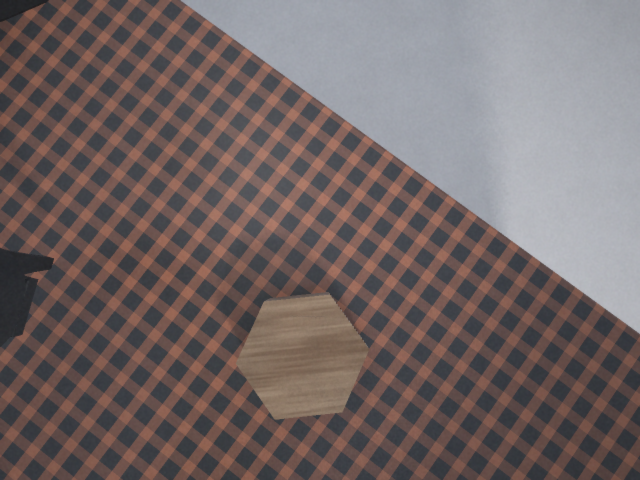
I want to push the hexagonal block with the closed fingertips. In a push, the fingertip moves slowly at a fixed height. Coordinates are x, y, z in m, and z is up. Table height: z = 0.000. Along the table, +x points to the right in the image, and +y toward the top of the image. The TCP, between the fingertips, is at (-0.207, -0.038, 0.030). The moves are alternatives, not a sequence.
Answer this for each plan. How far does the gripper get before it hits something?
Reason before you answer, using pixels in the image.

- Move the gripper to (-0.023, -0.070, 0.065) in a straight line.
Path of the gripper's tip: (49, 262) to (325, 318)
Height above the table: 0.030 m to 0.065 m
Nothing is in the way.
Answer: All the way

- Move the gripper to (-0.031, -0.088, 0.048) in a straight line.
Path of the gripper's tip: (49, 262) to (312, 343)
Height above the table: 0.030 m to 0.048 m
Nothing is in the way.
Answer: All the way
